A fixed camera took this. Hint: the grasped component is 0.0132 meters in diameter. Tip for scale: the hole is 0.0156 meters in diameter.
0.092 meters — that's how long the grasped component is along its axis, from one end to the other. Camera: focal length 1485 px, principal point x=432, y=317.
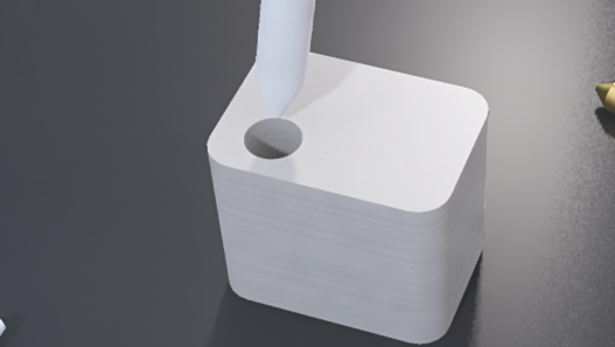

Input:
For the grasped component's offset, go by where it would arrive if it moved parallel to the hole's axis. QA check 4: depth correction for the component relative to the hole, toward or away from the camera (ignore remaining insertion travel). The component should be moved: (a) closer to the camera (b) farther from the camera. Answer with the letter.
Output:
a
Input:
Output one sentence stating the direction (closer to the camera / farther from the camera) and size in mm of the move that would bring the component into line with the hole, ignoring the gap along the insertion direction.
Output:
Move it 4.4 mm closer to the camera.
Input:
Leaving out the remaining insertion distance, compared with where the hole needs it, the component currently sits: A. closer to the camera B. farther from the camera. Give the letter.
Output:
B
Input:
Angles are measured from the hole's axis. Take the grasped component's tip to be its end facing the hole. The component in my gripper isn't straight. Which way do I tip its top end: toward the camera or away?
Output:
Toward the camera.
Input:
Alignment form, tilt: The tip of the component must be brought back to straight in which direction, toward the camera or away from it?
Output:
The tip must be brought back 5° away from the camera.
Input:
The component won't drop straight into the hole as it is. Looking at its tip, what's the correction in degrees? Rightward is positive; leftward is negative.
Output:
+10°
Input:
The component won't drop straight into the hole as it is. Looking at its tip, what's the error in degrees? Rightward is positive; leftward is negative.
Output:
-10°
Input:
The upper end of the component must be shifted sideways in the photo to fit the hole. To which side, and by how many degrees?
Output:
Left, 10°
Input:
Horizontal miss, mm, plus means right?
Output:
1.6 mm
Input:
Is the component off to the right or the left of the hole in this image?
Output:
The right
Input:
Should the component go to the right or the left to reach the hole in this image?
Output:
The left
